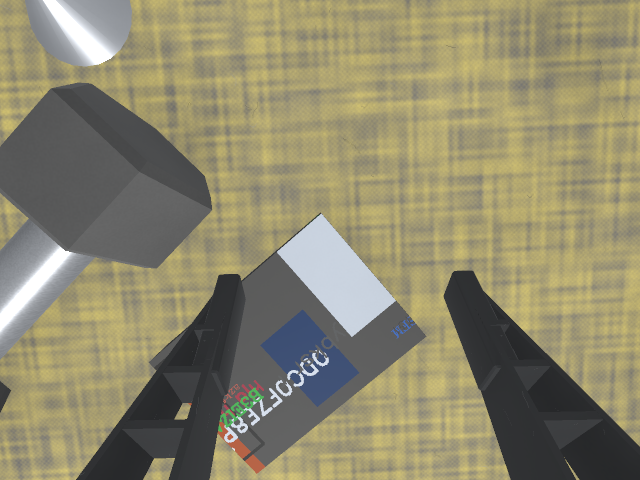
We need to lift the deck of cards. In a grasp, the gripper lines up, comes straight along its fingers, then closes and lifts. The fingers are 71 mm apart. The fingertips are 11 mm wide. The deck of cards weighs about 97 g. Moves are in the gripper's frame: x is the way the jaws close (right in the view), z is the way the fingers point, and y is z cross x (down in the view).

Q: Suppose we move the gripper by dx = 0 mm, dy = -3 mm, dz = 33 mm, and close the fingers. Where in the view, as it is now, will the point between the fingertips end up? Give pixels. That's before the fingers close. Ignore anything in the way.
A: (339, 219)

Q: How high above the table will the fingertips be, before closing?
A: 13 mm

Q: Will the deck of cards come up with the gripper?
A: No
